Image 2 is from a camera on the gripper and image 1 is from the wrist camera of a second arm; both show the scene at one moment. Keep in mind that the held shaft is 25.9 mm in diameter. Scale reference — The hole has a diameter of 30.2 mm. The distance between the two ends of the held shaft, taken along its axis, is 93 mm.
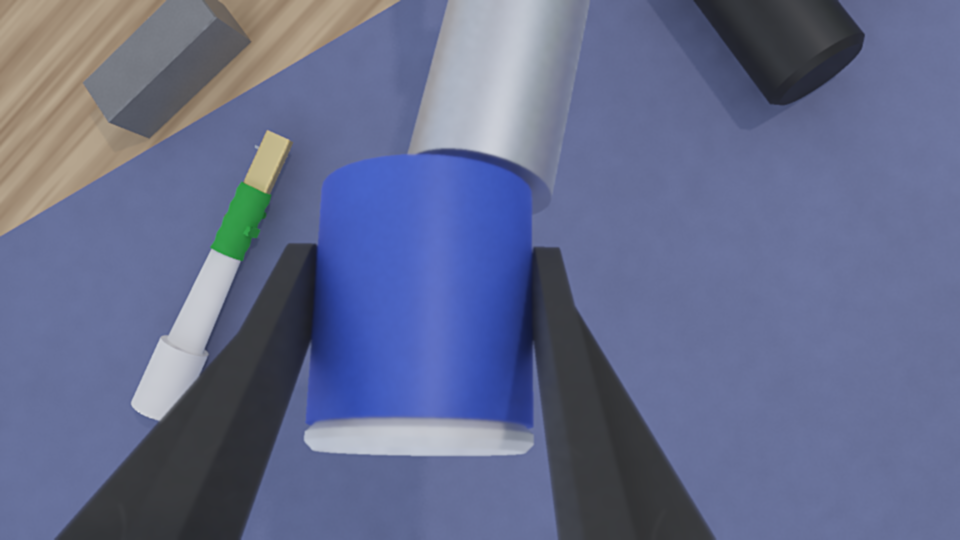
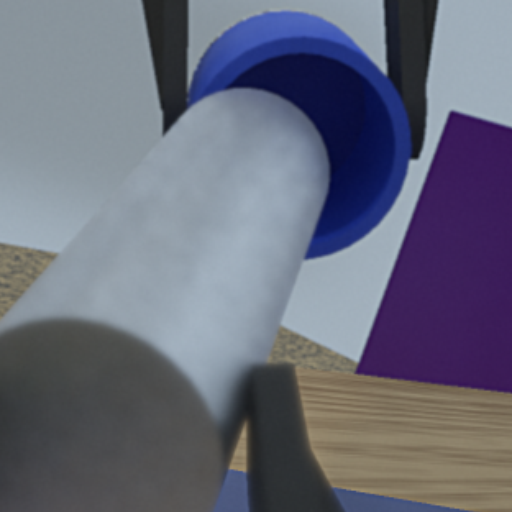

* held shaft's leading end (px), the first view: (477, 185)
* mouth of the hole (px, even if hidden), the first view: (427, 196)
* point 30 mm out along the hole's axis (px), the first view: (432, 38)
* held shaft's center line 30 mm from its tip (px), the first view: (510, 40)
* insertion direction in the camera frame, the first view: [-0.01, 0.96, -0.26]
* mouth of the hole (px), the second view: (298, 152)
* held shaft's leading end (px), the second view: (245, 173)
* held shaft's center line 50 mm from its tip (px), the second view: (178, 285)
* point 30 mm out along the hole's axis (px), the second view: (316, 198)
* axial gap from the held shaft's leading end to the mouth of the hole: 3.2 mm
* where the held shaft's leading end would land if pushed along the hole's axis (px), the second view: (244, 168)
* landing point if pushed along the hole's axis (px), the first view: (477, 203)

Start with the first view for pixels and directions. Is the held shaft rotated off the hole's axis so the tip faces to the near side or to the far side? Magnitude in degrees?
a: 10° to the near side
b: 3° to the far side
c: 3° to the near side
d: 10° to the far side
c

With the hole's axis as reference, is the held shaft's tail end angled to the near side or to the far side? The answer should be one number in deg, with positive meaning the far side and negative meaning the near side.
+3

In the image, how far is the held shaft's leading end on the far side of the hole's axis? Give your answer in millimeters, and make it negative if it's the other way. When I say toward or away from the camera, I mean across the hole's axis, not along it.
+2.5

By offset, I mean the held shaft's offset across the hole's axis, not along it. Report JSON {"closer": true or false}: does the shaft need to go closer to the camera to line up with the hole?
{"closer": true}

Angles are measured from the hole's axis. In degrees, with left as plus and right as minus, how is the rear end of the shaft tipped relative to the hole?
-11°

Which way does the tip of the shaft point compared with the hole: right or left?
Left

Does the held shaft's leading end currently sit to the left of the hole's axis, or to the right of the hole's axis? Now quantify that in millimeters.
right, 8.4 mm

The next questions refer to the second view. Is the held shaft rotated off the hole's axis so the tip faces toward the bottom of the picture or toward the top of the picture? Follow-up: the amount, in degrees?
up, 3°
